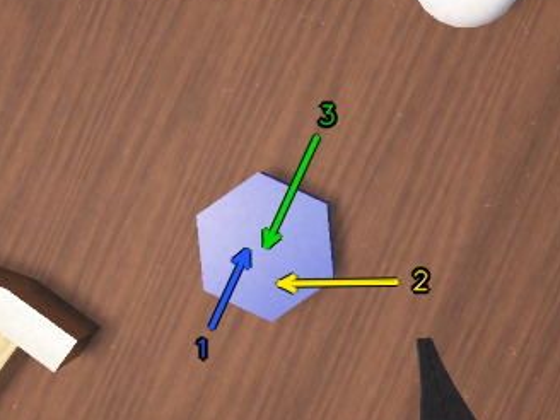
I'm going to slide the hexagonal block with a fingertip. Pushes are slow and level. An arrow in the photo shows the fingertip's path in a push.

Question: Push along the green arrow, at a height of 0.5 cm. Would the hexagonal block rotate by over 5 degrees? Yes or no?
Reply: No

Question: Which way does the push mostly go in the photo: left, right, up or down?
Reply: down

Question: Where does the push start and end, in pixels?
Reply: From (316, 137) to (266, 245)
